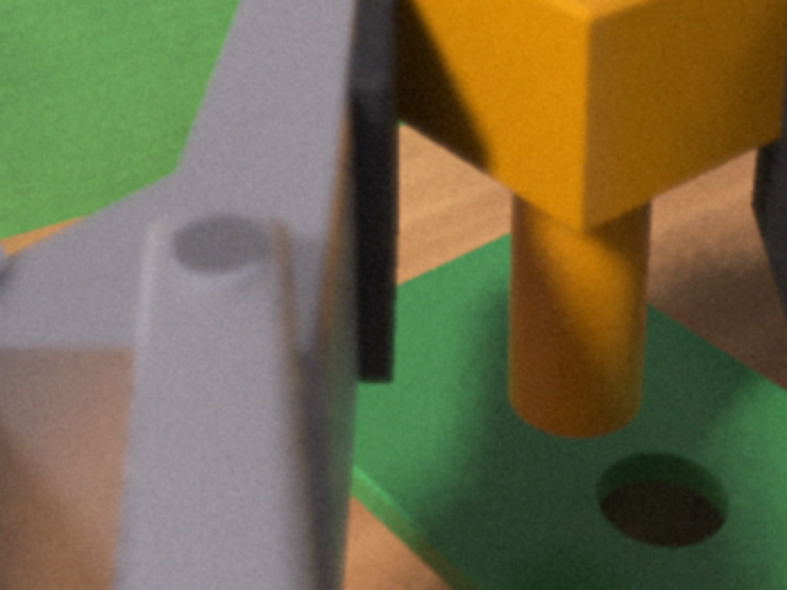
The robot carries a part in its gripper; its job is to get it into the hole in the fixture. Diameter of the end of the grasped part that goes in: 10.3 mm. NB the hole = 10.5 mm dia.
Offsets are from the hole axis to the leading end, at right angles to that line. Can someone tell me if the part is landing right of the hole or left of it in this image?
It's landing left of it.

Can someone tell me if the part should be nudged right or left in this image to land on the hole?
It should be nudged right.

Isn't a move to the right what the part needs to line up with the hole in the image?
Yes

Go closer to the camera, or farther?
Farther.

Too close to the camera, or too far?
Too close.

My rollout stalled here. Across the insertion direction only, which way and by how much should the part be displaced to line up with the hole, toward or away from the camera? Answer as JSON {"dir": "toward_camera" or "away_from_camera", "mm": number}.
{"dir": "away_from_camera", "mm": 1.3}
